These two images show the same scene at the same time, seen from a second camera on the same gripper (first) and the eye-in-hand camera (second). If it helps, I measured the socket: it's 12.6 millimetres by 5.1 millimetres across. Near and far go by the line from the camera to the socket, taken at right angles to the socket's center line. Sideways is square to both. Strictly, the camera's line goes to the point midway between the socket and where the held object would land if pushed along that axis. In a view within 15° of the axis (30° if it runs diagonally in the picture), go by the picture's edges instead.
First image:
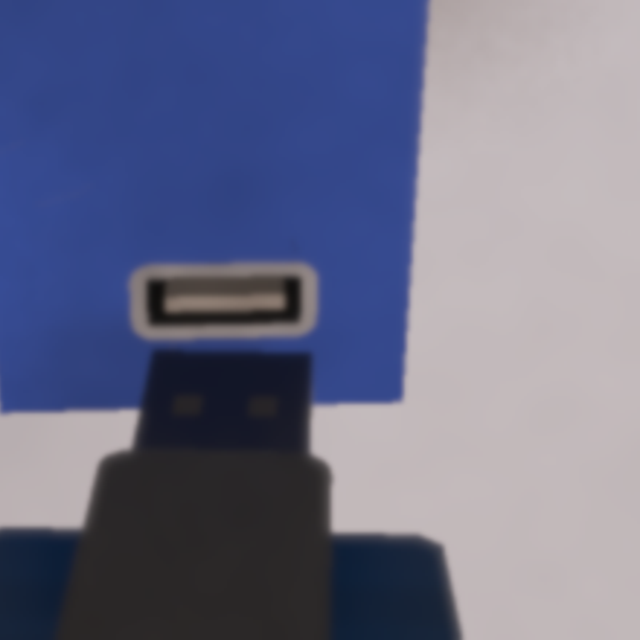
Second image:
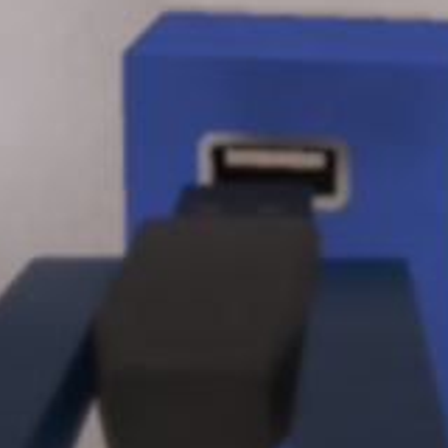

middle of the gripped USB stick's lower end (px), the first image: [233, 371]
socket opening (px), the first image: [224, 300]
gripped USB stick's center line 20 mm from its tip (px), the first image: [203, 613]
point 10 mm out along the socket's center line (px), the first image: [220, 393]
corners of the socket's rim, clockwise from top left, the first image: [144, 277], [302, 274], [301, 324], [146, 327]
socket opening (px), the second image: [273, 170]
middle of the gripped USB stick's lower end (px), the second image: [249, 205]
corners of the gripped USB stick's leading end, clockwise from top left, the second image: [183, 181], [314, 182], [314, 228], [184, 227]
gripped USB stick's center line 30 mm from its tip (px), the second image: [190, 408]
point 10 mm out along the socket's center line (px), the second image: [253, 216]
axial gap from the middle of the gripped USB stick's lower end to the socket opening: 7.9 mm
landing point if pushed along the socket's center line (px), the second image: [265, 170]
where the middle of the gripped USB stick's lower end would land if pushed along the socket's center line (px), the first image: [235, 300]

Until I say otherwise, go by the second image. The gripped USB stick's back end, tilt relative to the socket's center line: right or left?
right

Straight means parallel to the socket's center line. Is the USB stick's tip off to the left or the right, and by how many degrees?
The left, 4°

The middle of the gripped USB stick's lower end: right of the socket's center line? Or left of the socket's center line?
left
